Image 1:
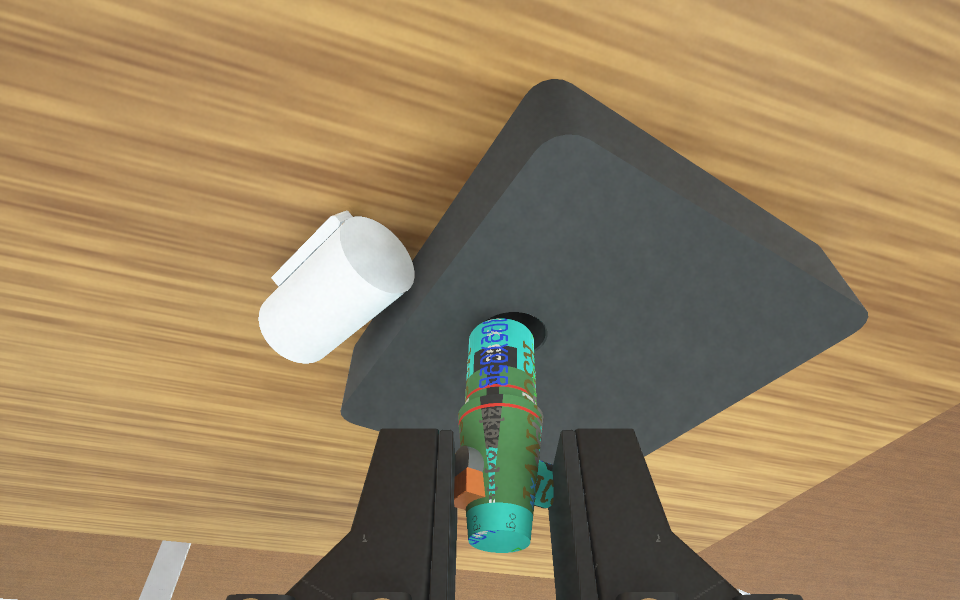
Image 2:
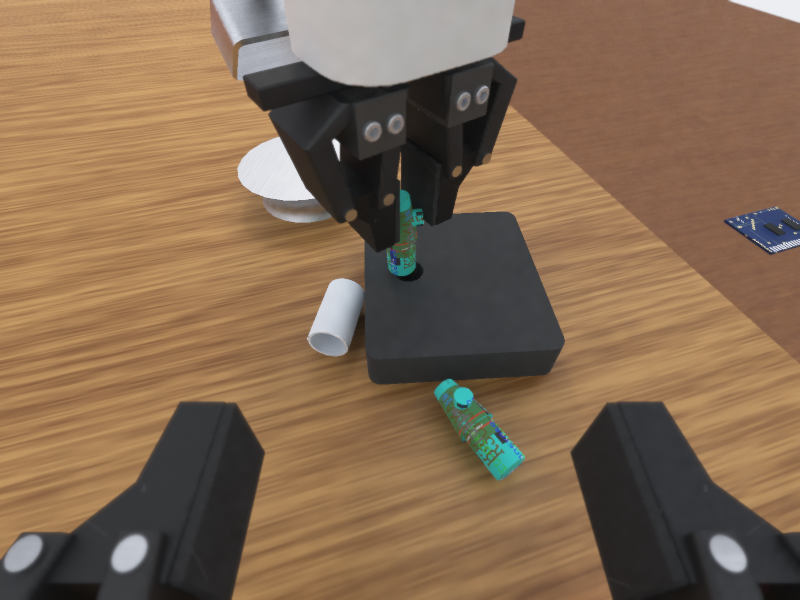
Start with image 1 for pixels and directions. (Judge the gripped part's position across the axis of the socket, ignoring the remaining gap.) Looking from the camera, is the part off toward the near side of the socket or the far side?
Near side
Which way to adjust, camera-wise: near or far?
Far.
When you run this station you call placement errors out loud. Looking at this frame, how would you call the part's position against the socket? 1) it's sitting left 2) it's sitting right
1
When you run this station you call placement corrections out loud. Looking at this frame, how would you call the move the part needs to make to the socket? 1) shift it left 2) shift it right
2
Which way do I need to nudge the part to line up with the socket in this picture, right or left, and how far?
Right, 2.2 mm
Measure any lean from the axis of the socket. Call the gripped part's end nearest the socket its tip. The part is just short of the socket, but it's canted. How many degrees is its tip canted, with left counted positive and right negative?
-3°
